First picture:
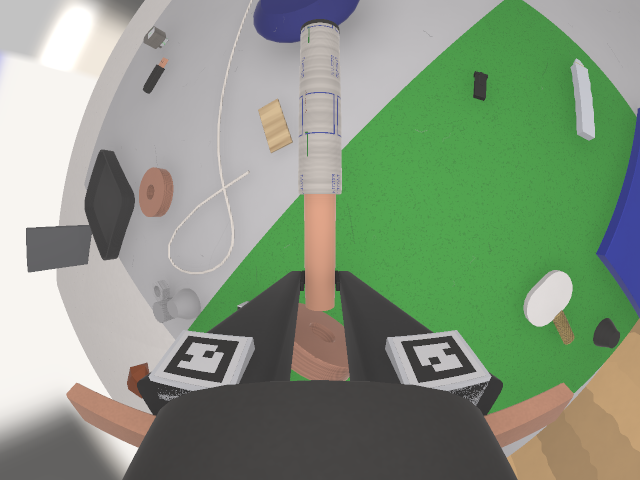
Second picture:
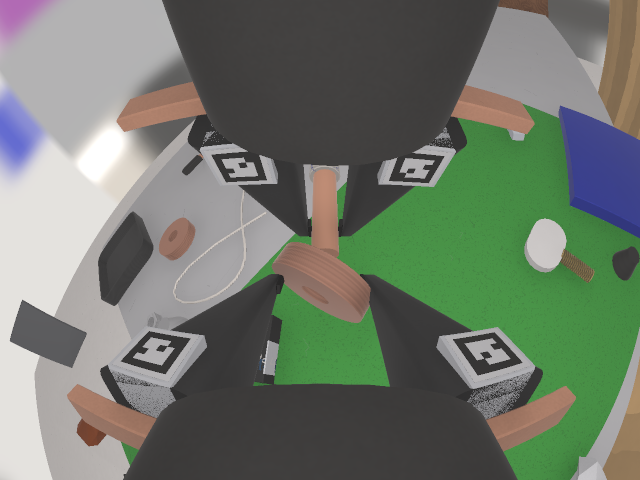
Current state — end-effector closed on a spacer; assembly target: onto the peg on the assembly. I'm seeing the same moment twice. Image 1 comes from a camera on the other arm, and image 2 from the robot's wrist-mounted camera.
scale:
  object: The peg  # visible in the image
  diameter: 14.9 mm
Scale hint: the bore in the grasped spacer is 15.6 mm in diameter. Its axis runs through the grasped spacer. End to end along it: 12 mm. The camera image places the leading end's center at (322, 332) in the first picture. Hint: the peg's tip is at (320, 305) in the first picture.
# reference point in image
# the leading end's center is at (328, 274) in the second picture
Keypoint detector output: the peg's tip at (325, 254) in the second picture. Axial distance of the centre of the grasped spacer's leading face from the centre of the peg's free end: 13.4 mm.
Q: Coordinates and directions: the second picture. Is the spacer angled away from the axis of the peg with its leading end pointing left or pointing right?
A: right
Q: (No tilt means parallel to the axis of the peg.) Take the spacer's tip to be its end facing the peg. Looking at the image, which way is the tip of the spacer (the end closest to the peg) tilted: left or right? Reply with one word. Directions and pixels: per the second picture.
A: right
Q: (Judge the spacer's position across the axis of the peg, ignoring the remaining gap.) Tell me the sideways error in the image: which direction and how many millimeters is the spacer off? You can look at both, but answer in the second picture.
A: Right, 1.5 mm
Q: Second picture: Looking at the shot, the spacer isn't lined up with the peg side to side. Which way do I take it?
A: Left
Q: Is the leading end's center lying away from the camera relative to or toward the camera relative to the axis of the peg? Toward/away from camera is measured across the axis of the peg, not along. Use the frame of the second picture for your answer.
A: toward
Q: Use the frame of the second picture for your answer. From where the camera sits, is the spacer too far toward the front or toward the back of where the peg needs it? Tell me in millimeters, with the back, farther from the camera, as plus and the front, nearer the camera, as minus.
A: -4.7 mm
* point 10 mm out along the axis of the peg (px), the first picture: (320, 322)
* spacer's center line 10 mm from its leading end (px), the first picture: (312, 345)
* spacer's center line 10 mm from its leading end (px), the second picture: (317, 291)
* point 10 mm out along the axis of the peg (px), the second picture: (325, 271)
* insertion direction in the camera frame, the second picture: [0.01, -0.88, 0.48]
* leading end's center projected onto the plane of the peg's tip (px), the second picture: (327, 250)
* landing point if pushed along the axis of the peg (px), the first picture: (322, 308)
